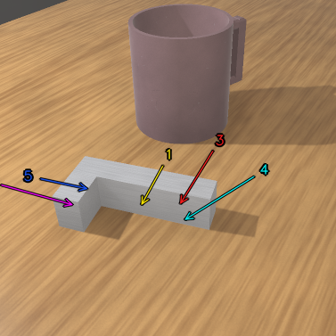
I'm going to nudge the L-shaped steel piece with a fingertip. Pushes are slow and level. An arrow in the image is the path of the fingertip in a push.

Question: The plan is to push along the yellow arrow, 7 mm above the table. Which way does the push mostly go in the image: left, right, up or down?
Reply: down

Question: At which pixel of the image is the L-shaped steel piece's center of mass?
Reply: (130, 193)

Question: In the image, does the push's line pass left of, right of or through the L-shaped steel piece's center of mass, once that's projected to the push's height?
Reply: Right of it

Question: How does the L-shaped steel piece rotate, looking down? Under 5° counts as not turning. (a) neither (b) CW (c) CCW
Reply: b
